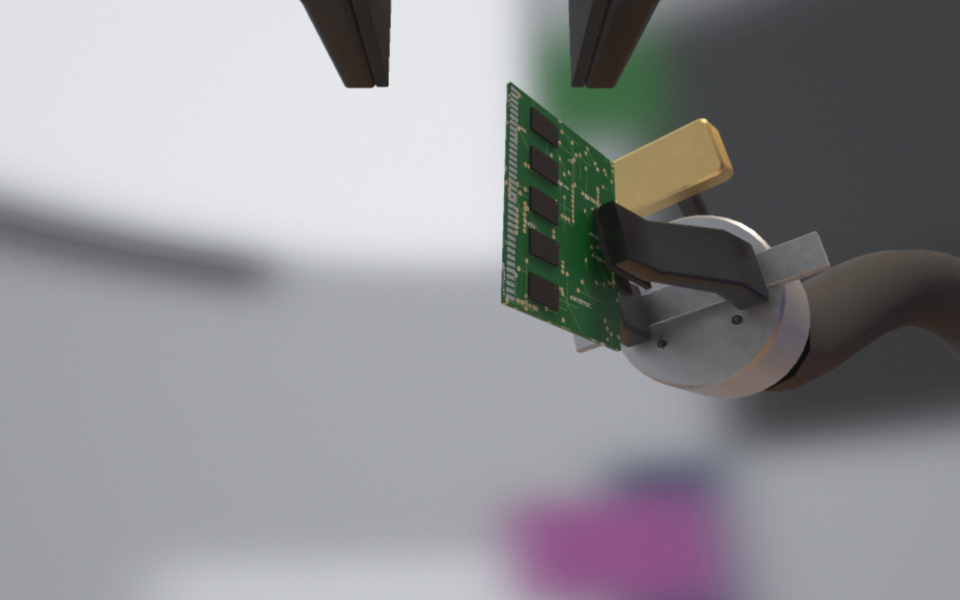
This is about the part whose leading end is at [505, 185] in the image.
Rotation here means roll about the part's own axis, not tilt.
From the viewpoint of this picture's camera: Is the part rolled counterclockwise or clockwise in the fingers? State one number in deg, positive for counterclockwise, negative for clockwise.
-10
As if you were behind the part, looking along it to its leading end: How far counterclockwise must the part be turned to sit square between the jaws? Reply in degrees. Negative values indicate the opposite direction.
-10
